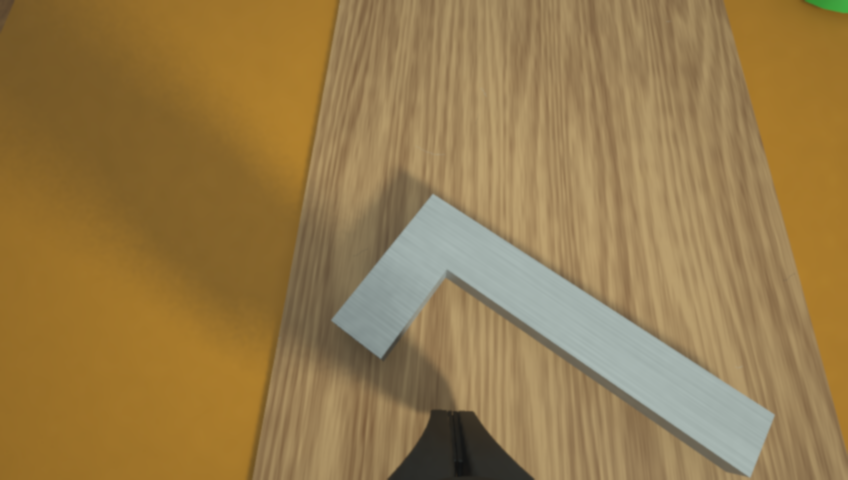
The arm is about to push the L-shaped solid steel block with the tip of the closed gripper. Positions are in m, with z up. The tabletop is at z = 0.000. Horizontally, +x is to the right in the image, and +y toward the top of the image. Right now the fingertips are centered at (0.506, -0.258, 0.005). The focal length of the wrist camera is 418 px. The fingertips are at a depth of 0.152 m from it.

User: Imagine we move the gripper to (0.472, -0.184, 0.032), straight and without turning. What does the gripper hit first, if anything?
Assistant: Nothing

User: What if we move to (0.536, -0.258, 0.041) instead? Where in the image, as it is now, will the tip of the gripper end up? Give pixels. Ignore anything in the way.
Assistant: (564, 424)

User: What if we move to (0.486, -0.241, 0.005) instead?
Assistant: (398, 371)

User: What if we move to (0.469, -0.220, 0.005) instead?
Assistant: (356, 316)
